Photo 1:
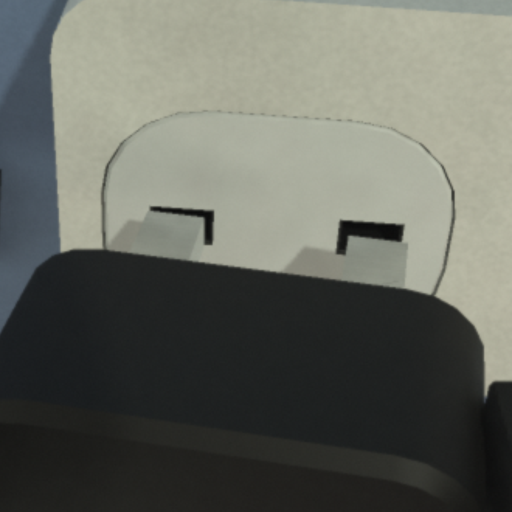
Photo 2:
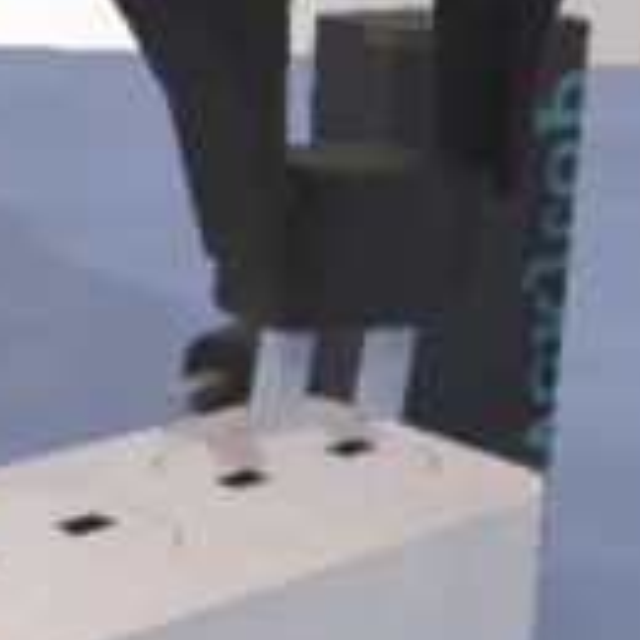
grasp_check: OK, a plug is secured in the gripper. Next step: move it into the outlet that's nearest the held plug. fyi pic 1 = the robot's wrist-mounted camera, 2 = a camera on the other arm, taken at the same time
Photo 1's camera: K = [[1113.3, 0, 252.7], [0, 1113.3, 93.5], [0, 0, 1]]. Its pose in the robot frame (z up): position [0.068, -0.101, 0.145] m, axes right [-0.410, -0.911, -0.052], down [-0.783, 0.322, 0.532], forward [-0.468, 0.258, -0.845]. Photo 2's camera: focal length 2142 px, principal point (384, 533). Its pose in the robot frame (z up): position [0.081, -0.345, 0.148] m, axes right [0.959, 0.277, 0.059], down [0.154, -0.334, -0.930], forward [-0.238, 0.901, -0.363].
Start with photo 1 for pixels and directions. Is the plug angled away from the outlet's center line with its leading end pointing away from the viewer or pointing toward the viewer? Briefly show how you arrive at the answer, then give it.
If it were straight, the plug would be seen about 40° from end-on
It's seen about 38° from end-on
Its back end leans 40 - 38 = 2° toward the viewer, so its leading end points away from the viewer
Answer: Away
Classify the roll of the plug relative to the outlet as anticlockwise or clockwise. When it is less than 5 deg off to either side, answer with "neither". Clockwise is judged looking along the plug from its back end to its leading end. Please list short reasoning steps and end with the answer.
Across its leading end, its midline runs from (149, 222) to (406, 255)
Matched to the outlet, that would run from (149, 219) to (406, 258)
So it's rolled about 2° anticlockwise
Answer: neither
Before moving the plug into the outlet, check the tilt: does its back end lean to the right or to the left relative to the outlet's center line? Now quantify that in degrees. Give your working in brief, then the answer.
Leading end at (275, 238)
30 mm back along its center line: (222, 447)
If it were straight, that would be at (263, 463)
The difference has a component of 42.4 px to the left
At about 11.68 px/mm, that's 42.4 / 11.68 = 3.6 mm
Its back end leans asin(3.6 / 30) = 7° that way, so its leading end points to the right
Answer: Left, 7 deg
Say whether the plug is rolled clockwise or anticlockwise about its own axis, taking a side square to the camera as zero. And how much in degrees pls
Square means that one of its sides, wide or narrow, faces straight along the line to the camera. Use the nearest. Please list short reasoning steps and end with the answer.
Across its leading end, its midline runs from (149, 222) to (406, 255)
Square to the camera, that would run from (150, 205) to (402, 272)
So it's rolled about 9° anticlockwise
Answer: Anticlockwise, 9 deg
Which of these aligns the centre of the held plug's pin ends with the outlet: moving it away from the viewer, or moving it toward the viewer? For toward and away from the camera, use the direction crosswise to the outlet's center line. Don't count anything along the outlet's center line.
Away
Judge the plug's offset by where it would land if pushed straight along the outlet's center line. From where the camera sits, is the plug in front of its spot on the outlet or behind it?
in front
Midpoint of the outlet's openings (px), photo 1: (275, 232)
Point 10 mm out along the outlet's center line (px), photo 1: (272, 291)
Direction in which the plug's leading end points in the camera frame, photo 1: [0.17, -0.48, 0.86]
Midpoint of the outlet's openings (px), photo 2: (298, 463)
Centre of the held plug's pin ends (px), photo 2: (325, 424)
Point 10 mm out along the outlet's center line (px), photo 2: (301, 397)
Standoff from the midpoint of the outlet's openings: 7.3 mm
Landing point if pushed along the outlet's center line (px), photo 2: (322, 472)
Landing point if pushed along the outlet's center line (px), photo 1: (278, 197)
